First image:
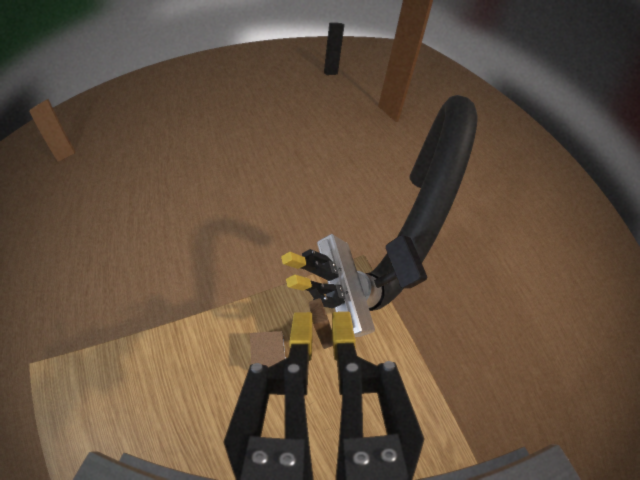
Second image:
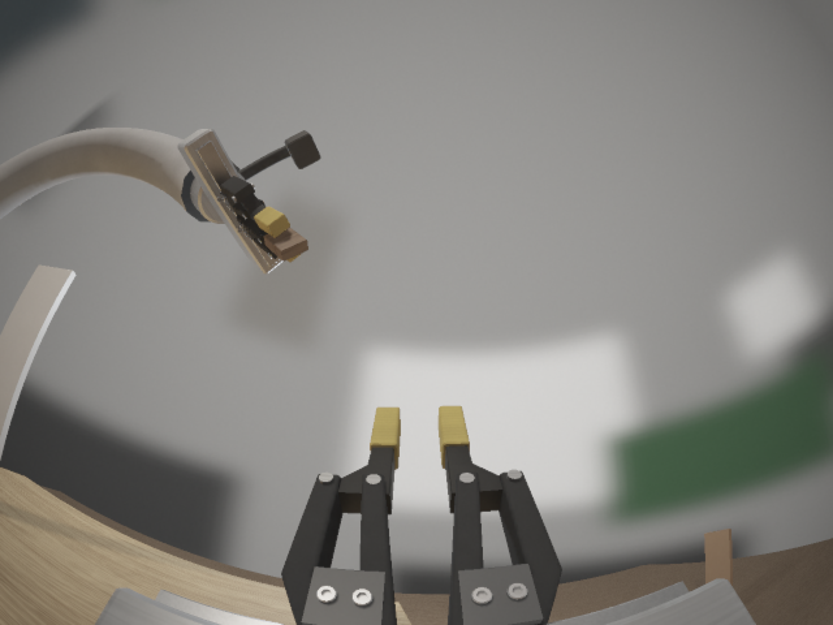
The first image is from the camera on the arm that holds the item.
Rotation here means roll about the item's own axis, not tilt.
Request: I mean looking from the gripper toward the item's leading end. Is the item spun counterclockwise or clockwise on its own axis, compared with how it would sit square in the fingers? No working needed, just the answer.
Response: counterclockwise
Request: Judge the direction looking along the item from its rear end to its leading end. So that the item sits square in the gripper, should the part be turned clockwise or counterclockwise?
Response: clockwise
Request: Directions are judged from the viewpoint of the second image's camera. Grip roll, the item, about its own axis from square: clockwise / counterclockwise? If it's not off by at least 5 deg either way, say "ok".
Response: clockwise
